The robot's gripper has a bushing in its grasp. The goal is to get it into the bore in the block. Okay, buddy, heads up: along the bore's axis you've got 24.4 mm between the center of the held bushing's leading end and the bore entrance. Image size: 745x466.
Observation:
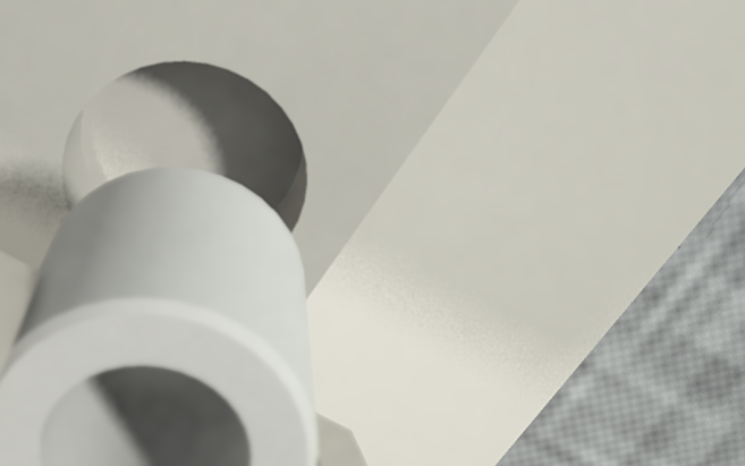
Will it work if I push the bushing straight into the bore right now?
Yes. It's lined up and straight, so push it straight in.
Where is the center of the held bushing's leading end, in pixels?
x=174, y=287
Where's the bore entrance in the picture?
x=184, y=179
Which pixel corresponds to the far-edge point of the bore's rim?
x=165, y=286
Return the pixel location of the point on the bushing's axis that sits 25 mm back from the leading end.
x=146, y=448
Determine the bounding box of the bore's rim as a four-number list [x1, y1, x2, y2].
[62, 61, 306, 287]
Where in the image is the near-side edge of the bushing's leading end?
x=196, y=169
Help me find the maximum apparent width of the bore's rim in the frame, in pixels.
246 px
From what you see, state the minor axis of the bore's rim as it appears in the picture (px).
225 px
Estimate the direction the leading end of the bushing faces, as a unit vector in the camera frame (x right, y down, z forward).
[0.00, -0.33, 0.94]
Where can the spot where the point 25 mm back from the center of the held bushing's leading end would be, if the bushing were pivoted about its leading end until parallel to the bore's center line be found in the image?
x=147, y=448
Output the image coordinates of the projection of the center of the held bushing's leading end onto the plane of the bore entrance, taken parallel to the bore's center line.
x=191, y=191
